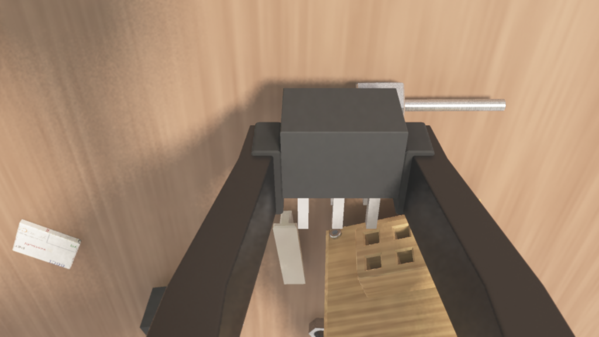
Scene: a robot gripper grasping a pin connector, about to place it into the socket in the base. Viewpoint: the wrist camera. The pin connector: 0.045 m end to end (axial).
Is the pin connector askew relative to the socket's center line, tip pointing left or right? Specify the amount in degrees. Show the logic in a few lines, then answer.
Tip at (336, 212)
30 mm back along its center line: (339, 147)
If it were straight, that would be at (308, 152)
The difference has a component of 31.2 px right
At about 3.06 px/mm, that's 31.2 / 3.06 = 10.2 mm
Its back end leans asin(10.2 / 30) = 20° that way, so its tip points left
Answer: Left, 20°
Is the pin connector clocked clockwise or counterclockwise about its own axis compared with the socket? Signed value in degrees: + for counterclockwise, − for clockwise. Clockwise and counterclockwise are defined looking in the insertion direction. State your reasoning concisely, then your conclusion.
Across its tip, its midline runs from (298, 212) to (374, 212)
Matched to the socket, that would run from (298, 211) to (374, 214)
So it's rolled about 3° counterclockwise
Answer: +3
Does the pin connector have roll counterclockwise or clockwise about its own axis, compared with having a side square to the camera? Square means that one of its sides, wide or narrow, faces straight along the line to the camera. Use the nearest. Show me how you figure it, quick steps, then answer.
Across its tip, its midline runs from (298, 212) to (374, 212)
Square to the camera, that would run from (298, 210) to (374, 215)
So it's rolled about 5° counterclockwise
Answer: Counterclockwise
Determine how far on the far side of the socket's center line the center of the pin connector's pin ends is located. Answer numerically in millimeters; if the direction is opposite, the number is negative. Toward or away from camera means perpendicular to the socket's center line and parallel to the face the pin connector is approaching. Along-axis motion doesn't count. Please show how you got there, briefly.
Tip at (336, 212), socket at (402, 243)
Gap along the axis ≈ 23.2 mm
Pushed straight in, it lands at (354, 252)
Its miss has a component of 9.9 px farther from the camera
Scale that way ≈ 1.99 px/mm
Offset = 9.9 / 1.99 = 5.0 mm
Answer: +5.0
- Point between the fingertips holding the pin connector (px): (338, 154)
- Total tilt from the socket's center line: 20°
